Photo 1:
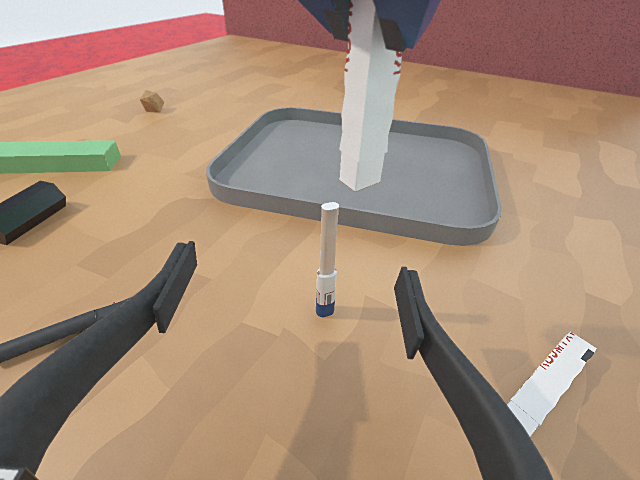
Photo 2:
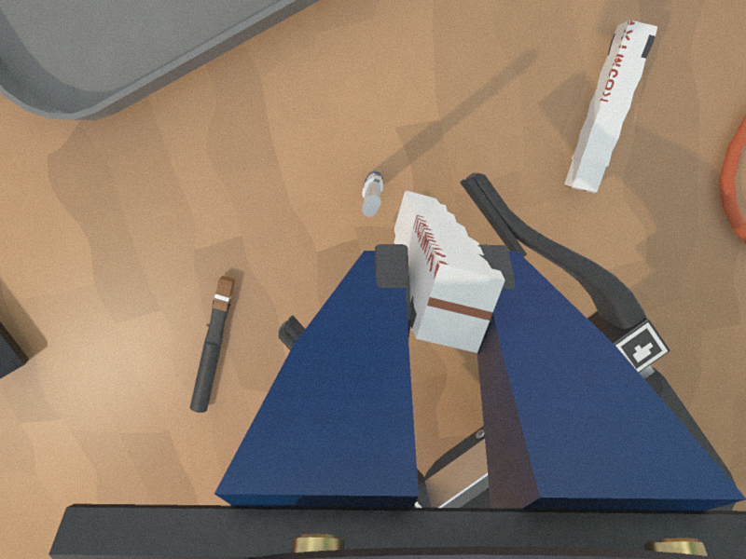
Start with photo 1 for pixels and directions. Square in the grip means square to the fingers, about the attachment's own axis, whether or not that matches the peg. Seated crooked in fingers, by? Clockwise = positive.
+14°

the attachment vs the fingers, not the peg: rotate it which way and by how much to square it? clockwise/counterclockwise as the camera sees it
counterclockwise, 14°

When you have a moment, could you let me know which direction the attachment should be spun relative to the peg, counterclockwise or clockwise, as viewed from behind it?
Clockwise

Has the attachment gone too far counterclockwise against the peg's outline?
Yes

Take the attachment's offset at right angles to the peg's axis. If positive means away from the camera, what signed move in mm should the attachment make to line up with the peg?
+7 mm

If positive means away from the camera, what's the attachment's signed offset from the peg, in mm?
-7 mm

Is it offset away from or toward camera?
Toward

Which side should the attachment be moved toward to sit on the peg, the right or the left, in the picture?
left

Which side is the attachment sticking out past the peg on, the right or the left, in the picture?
right

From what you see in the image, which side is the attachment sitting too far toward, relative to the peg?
The right
